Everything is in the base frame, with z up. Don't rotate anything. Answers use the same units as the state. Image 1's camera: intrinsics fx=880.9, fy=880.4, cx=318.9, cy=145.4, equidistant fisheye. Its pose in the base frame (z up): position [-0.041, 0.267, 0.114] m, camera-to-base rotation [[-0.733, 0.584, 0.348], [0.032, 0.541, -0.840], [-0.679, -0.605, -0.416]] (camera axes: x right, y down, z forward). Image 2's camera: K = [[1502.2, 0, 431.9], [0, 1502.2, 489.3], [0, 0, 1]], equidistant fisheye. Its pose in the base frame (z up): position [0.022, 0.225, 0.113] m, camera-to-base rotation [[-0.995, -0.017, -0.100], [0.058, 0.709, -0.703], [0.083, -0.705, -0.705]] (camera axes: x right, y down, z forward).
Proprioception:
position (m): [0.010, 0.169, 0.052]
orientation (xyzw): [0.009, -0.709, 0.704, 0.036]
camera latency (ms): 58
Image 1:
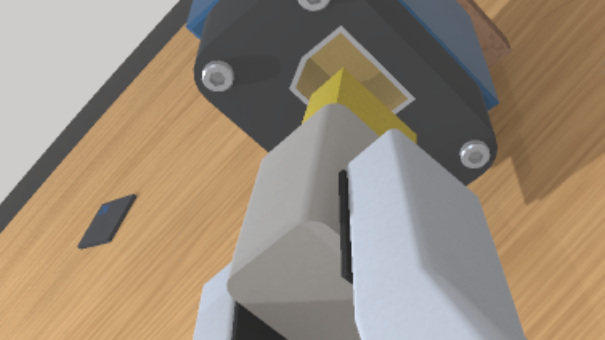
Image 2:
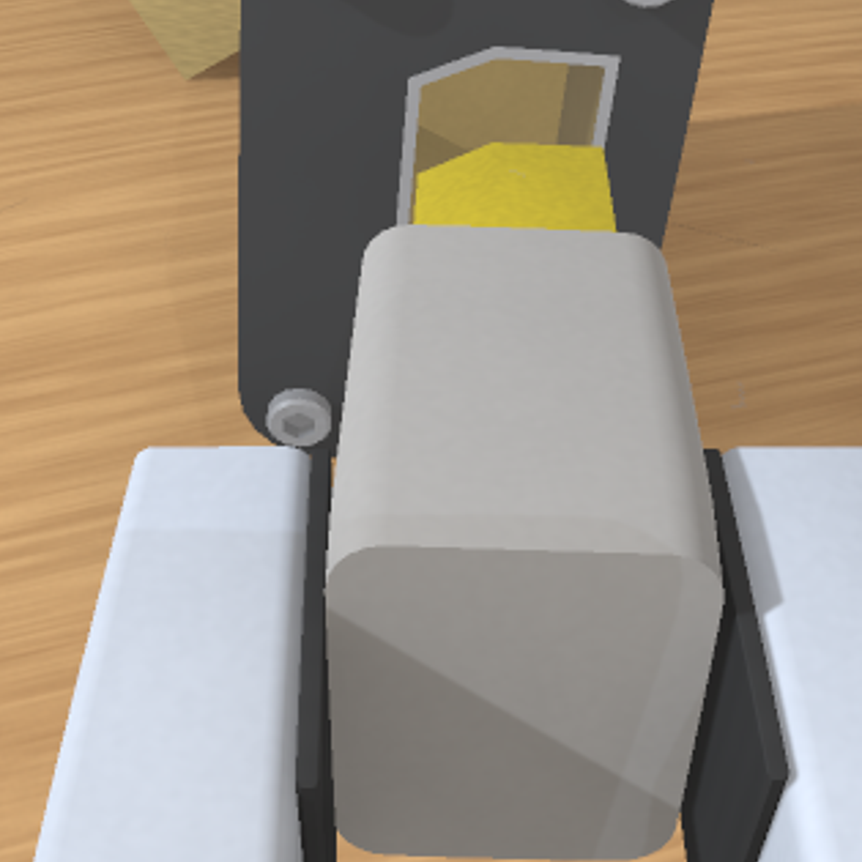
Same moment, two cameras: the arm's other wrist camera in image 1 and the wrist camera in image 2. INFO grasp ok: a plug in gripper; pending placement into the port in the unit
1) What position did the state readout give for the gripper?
[0.010, 0.169, 0.052]
